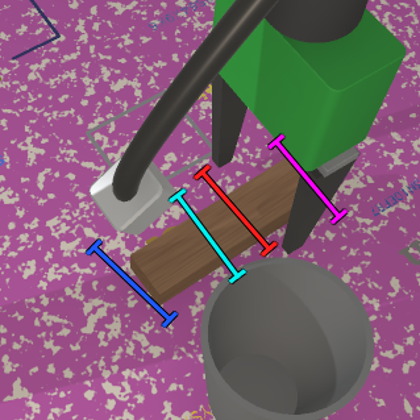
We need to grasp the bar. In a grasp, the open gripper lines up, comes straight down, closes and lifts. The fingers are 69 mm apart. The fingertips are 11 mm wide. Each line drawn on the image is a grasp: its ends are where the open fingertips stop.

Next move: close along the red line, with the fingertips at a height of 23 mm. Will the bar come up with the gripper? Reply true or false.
false
